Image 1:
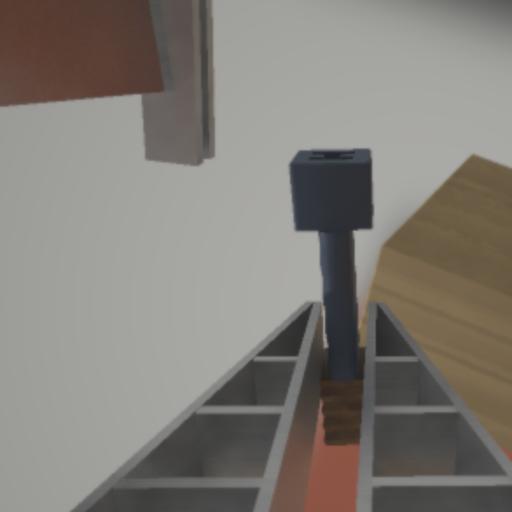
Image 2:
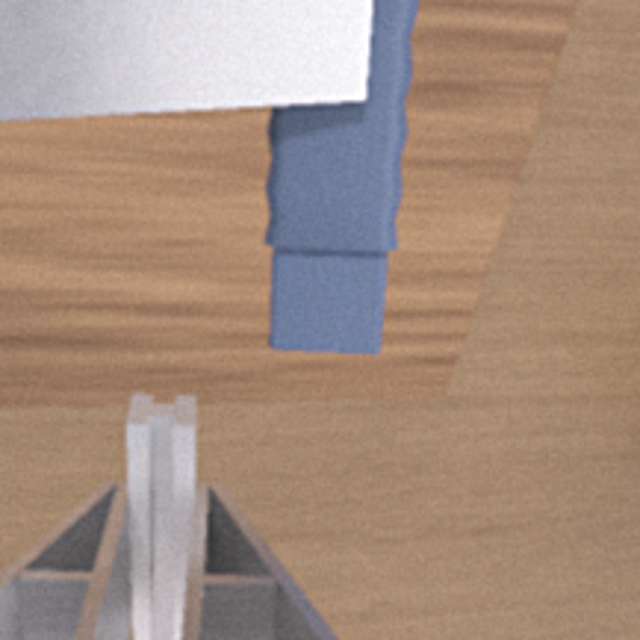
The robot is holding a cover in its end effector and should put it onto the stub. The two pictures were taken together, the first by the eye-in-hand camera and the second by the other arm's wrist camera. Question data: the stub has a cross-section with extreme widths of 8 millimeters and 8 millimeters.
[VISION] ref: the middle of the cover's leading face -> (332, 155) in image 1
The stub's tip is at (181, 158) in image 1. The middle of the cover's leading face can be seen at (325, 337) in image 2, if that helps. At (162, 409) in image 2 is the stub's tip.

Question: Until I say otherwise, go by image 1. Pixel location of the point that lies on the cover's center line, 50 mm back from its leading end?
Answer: (346, 383)
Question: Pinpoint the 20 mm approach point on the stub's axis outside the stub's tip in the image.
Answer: (186, 274)
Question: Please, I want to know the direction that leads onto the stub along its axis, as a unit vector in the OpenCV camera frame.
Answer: [0.11, -0.91, -0.41]
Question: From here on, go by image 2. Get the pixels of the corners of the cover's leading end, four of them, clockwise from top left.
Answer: (275, 320), (377, 325), (380, 355), (268, 350)
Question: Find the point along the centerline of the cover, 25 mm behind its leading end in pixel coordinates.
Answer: (336, 146)
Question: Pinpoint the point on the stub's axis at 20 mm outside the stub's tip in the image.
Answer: (160, 249)
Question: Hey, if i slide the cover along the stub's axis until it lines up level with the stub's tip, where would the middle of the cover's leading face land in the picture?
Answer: (324, 344)
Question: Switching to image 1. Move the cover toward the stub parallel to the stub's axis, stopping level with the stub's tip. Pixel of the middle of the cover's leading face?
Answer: (332, 149)
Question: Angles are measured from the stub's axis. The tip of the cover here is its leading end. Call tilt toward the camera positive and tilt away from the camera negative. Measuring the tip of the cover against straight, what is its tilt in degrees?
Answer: -2°
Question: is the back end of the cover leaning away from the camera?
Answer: no
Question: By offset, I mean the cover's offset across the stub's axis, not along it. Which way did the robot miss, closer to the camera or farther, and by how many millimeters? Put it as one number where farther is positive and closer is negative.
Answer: +15 mm
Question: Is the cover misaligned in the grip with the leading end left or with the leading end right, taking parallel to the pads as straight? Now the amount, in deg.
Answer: left, 2°
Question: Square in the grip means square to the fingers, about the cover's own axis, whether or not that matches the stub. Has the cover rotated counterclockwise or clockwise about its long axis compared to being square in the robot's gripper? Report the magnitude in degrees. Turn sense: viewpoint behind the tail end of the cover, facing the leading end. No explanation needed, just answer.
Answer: 0°
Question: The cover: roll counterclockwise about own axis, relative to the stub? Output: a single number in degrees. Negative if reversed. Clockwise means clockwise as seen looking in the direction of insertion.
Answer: -5
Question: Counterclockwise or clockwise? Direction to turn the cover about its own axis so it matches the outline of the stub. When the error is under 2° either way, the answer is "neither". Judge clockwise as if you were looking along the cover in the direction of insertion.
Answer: counterclockwise
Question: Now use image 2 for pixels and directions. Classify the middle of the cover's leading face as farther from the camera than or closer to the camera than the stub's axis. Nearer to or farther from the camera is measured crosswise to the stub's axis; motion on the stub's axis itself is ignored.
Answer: farther
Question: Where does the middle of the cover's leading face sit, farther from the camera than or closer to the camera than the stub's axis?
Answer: farther
